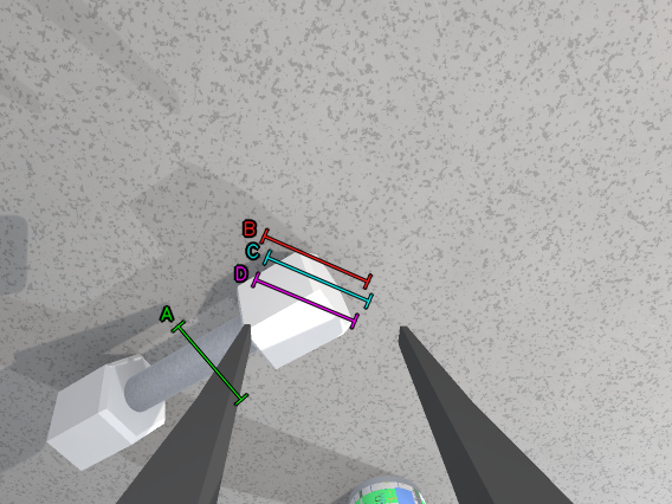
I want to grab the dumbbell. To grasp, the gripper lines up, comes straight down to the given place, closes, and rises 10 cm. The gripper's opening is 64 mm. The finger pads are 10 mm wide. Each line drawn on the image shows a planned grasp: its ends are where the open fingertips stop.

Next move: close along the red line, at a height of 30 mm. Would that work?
No.
